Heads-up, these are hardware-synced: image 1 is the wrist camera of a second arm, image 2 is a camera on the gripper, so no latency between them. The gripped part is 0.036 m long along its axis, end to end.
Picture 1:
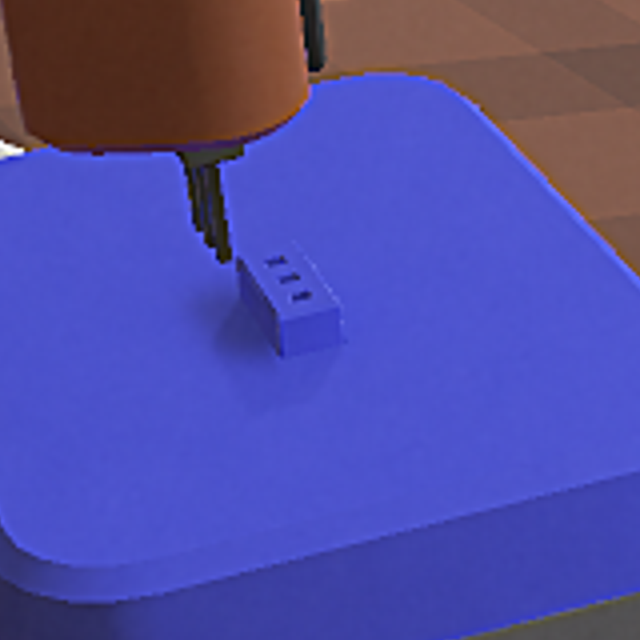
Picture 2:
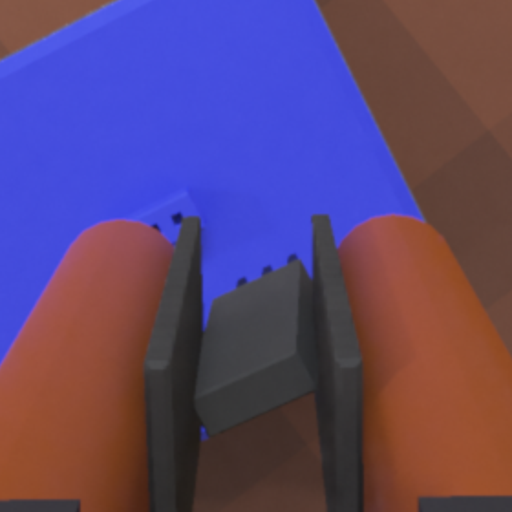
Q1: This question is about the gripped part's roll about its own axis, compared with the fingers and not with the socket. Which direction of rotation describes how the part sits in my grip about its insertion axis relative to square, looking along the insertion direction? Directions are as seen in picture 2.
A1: Counterclockwise
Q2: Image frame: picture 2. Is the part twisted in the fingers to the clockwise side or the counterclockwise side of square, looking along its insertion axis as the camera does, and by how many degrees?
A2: the counterclockwise side, 26 degrees
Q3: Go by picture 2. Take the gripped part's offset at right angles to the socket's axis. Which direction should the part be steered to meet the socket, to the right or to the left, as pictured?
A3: It should be steered to the left.
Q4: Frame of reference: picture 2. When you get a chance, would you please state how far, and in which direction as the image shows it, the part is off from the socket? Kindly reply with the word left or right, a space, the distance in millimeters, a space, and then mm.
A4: right 15.2 mm
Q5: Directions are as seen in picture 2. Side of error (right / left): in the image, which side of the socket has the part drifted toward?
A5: Right
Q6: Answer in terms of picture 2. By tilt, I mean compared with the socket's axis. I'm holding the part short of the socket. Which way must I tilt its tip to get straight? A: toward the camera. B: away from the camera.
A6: B
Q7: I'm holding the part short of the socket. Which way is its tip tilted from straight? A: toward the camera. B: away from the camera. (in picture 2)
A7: A
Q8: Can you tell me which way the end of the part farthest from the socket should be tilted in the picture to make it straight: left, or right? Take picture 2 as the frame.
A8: Right
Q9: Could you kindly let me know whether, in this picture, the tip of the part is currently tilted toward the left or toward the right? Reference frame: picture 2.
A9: The tip is tilted toward the right.
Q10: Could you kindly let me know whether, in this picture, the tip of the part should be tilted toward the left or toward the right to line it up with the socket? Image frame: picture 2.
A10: The tip should be tilted toward the left.
